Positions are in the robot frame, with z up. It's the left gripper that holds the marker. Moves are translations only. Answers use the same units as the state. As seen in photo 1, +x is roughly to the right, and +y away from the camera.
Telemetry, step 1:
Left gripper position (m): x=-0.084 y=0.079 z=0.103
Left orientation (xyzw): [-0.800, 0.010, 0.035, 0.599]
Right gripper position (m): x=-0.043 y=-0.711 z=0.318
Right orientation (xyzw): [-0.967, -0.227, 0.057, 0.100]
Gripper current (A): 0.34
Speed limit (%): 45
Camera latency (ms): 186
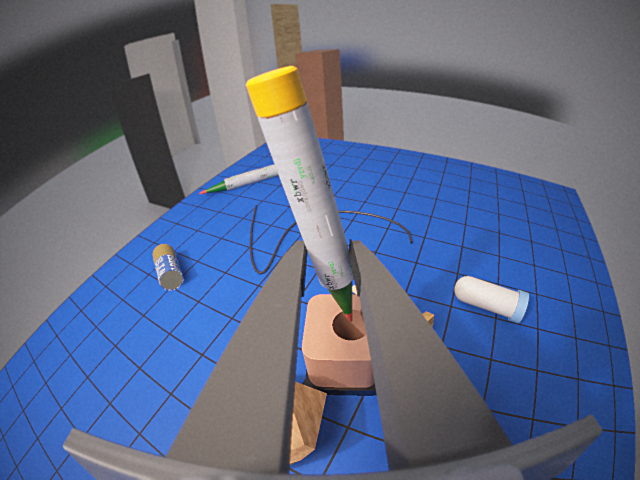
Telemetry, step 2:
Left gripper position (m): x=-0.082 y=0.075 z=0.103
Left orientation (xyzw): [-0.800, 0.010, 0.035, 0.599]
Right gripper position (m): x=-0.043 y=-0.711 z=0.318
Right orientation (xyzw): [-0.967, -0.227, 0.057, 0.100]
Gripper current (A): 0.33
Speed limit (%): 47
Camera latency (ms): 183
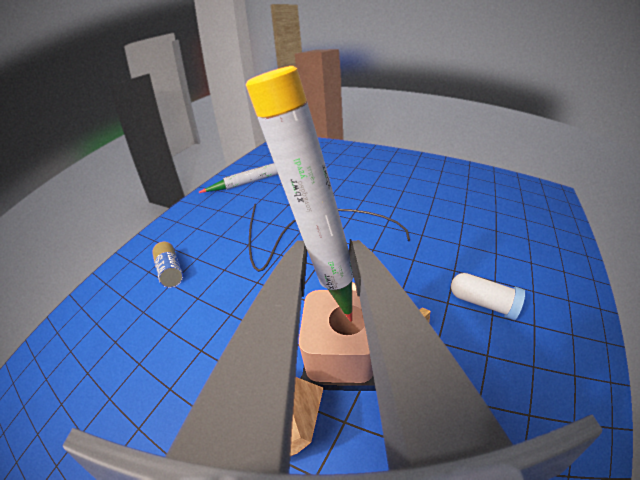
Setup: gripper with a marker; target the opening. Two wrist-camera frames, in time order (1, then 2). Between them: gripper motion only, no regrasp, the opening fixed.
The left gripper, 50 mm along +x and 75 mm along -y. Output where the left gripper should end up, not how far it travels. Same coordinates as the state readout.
x=-0.032 y=0.000 z=0.103
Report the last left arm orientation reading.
[-0.800, 0.010, 0.035, 0.599]
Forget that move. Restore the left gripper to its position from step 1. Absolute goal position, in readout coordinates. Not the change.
x=-0.084 y=0.079 z=0.103
